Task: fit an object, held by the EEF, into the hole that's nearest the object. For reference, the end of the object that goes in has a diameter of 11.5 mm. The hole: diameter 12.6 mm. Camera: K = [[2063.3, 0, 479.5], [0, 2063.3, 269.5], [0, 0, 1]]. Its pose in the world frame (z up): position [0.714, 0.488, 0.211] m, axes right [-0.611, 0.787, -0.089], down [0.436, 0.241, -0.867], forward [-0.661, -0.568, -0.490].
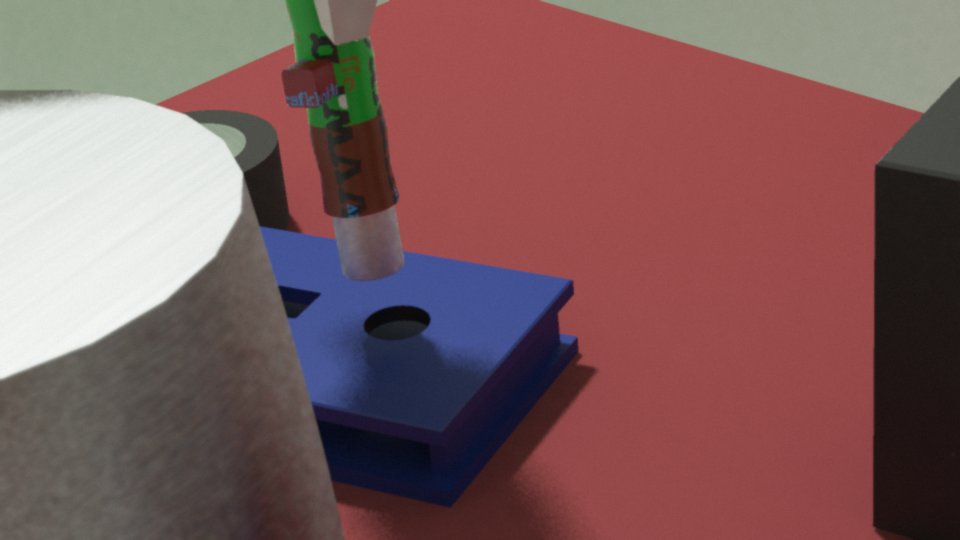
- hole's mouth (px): [397, 322]
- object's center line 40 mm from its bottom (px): [335, 59]
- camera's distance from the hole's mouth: 38.4 cm
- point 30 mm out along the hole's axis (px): [378, 179]
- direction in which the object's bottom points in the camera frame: [0.15, 0.92, 0.37]
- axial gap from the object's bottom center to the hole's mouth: 12 mm
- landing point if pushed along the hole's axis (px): [381, 327]
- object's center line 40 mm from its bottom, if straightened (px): [347, 68]

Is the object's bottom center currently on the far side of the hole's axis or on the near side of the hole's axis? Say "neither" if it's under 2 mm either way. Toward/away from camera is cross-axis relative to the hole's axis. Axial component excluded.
neither

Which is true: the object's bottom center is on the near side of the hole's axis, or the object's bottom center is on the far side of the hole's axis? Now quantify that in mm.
near side, 1 mm

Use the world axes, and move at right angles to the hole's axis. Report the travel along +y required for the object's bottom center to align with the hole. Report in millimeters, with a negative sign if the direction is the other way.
1

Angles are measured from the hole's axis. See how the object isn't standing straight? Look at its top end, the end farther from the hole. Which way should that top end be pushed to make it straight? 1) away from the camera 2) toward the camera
2

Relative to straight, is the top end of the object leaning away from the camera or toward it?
It leans 7.9 degrees away from the camera.

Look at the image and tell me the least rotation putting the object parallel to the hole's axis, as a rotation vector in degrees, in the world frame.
[-8, 4, 0]

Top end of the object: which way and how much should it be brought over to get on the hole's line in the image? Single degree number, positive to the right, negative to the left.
2.8°

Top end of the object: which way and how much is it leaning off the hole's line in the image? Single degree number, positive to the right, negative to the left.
-2.8°
